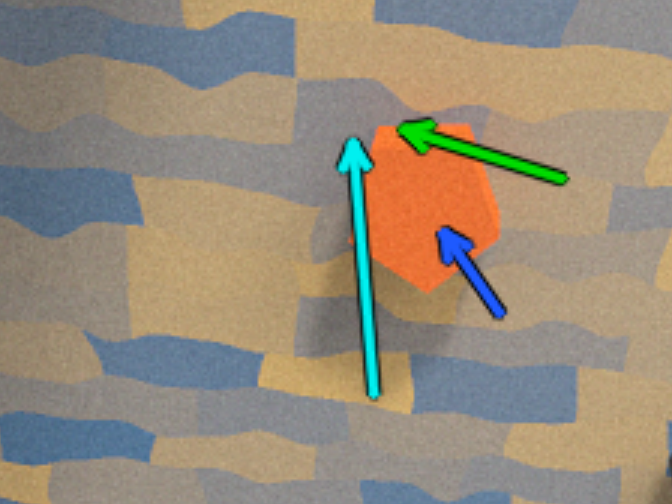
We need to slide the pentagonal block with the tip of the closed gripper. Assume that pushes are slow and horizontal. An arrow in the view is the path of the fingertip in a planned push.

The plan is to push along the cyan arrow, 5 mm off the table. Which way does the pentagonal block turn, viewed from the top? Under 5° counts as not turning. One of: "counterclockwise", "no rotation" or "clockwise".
clockwise
